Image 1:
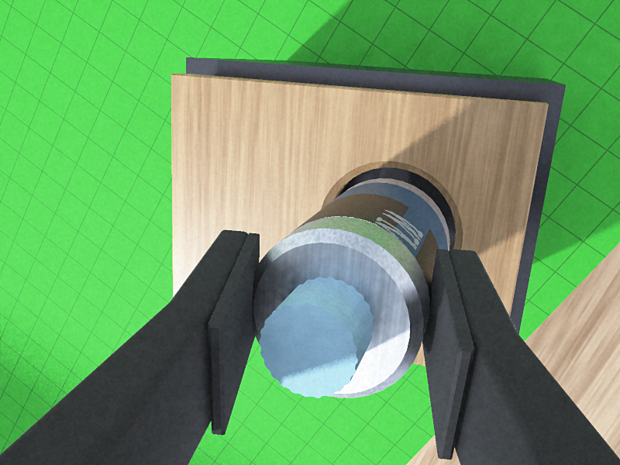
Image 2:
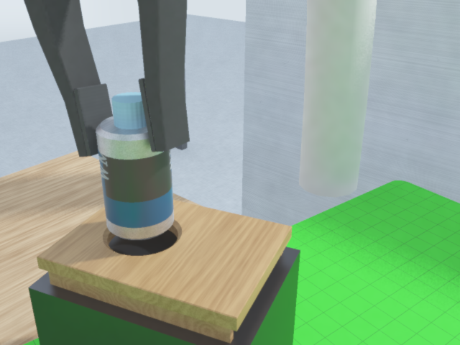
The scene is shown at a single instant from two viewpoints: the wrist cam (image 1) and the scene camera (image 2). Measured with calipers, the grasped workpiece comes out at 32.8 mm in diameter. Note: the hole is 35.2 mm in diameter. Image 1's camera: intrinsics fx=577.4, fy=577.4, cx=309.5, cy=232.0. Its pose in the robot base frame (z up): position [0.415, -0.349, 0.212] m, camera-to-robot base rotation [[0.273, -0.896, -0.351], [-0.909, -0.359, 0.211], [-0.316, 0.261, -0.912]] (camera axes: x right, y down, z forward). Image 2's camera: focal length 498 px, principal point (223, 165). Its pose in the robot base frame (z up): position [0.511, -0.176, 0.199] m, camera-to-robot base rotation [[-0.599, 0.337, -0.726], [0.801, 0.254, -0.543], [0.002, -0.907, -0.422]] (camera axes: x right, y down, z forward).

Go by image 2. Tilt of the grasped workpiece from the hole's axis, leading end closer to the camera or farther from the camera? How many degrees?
0°
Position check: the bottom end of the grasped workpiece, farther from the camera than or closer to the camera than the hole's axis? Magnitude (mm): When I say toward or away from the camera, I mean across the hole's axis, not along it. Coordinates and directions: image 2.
farther, 0.3 mm
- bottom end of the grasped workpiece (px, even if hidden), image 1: (386, 239)
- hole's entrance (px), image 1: (387, 233)
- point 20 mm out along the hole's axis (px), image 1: (371, 255)
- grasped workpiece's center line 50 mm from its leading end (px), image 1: (333, 313)
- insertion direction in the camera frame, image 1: [0.32, -0.26, 0.91]
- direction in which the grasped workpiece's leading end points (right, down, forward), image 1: [0.31, -0.26, 0.91]
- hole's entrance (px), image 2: (142, 233)
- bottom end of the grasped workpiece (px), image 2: (141, 224)
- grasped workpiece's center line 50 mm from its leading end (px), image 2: (133, 129)
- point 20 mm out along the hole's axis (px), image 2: (140, 197)
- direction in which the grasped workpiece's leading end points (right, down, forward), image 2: [0.00, 0.91, 0.42]
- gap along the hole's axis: 5.0 mm
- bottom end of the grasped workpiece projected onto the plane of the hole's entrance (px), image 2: (141, 232)
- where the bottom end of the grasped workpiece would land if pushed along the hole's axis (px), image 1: (389, 233)
